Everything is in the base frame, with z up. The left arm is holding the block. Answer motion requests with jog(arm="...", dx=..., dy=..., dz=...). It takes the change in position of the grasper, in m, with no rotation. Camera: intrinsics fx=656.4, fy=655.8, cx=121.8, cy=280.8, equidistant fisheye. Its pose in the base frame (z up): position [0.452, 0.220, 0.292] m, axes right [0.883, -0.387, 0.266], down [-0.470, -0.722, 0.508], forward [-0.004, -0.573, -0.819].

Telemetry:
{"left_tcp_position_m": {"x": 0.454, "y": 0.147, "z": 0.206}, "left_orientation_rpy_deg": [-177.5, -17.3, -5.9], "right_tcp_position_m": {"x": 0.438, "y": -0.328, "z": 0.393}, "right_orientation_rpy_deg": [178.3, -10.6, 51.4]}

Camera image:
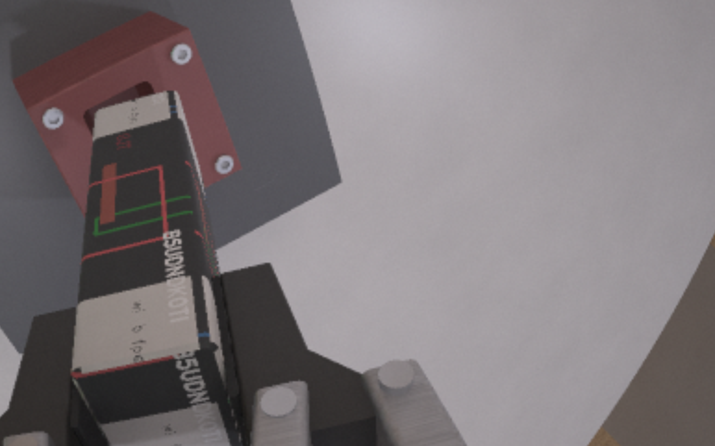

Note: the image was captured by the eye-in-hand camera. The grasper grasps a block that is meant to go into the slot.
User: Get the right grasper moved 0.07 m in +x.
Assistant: jog(arm="right", dx=0.070, dy=0.000, dz=0.000)

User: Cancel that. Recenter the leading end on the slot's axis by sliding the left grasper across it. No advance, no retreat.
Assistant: jog(arm="left", dx=0.001, dy=-0.008, dz=0.000)

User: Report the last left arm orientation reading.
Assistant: [-177.5, -17.3, -5.9]
